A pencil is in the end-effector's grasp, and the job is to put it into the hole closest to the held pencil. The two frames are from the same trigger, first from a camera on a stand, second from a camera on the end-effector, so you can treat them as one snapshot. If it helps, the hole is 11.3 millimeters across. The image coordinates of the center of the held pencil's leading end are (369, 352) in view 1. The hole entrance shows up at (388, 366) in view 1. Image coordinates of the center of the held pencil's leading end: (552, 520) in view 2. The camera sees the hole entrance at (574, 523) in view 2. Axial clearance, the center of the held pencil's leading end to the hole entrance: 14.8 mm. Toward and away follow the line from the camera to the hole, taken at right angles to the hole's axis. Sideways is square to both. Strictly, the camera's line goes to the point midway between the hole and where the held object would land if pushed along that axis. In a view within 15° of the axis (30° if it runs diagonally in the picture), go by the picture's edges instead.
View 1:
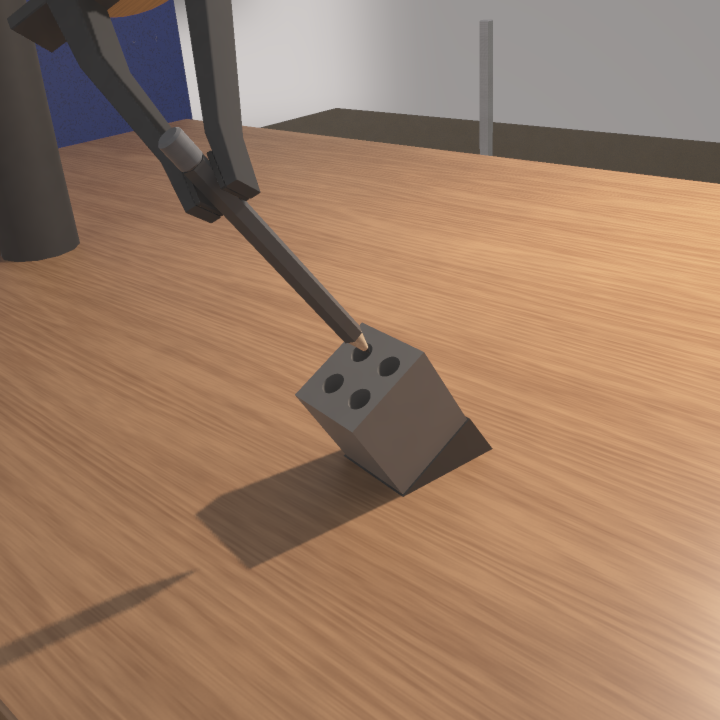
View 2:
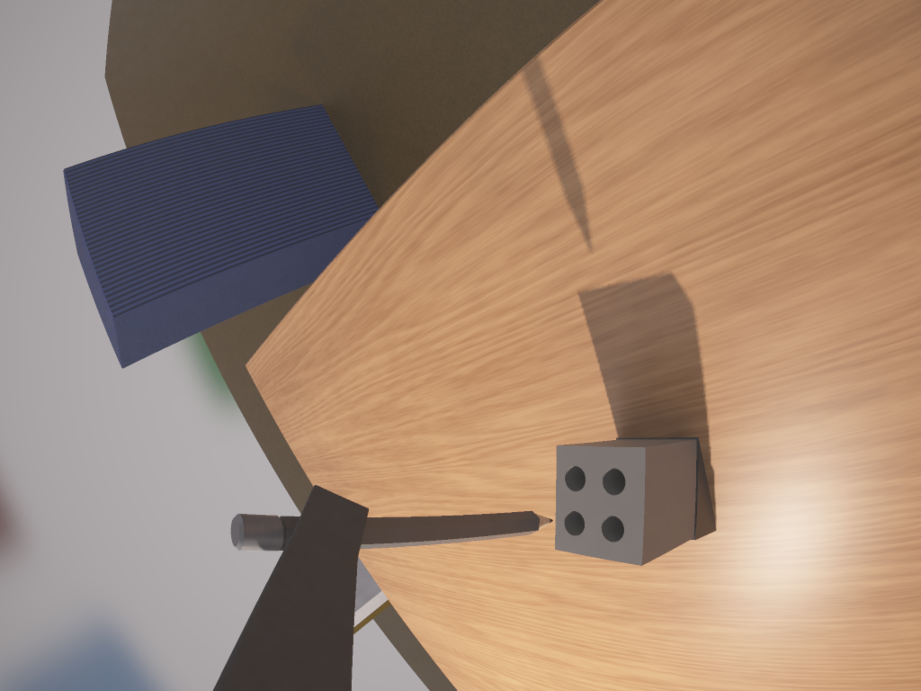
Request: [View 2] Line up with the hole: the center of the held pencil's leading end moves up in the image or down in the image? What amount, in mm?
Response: 3.8 mm down
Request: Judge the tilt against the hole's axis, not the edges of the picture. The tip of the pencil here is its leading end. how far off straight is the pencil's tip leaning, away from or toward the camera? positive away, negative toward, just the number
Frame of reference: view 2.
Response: +3.2°
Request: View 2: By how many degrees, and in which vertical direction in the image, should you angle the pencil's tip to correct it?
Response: 4.7° up
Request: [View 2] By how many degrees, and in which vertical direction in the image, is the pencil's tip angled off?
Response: 4.7° down
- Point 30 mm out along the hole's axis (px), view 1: (358, 323)
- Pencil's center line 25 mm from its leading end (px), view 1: (337, 318)
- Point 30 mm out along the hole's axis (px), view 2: (528, 535)
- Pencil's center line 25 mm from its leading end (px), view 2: (511, 524)
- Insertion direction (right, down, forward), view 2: [0.76, 0.09, 0.64]
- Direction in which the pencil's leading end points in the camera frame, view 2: [0.74, 0.19, 0.64]
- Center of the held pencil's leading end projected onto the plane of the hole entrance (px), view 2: (573, 514)
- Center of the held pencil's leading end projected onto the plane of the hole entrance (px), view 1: (383, 373)
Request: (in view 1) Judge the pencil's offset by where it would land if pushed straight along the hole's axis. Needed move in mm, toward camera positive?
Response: -1.7 mm
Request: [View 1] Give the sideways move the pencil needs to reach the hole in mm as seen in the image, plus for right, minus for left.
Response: +3.4 mm
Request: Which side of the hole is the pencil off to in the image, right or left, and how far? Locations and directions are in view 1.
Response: Left, 3.4 mm
